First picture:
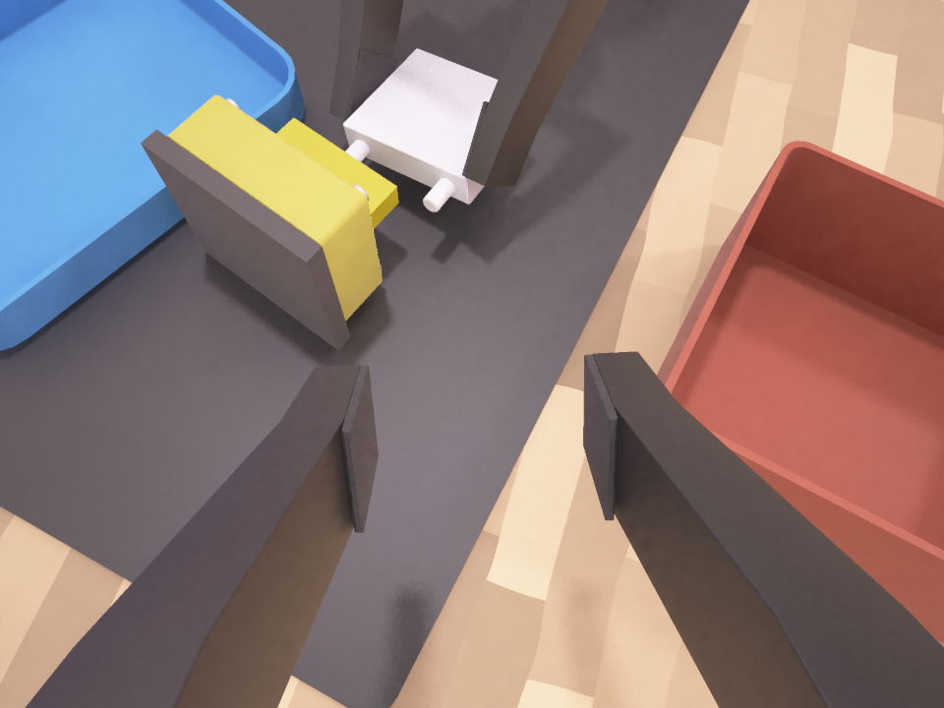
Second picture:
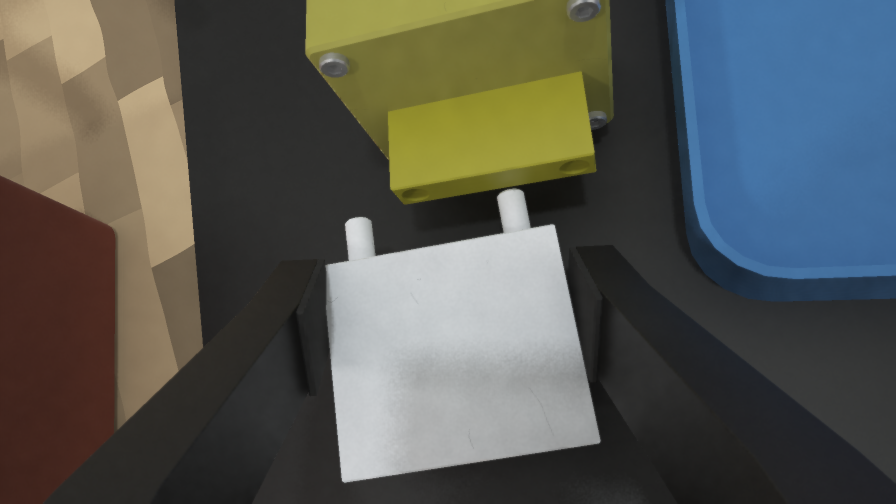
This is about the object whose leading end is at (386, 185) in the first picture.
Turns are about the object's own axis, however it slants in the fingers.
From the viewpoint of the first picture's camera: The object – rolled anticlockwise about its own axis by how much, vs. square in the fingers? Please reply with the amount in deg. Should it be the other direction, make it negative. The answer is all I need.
-6
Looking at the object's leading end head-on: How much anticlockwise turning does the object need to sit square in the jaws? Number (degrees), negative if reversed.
+6
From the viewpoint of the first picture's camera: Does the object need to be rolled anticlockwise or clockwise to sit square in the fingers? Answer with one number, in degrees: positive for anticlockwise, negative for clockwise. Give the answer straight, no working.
+6
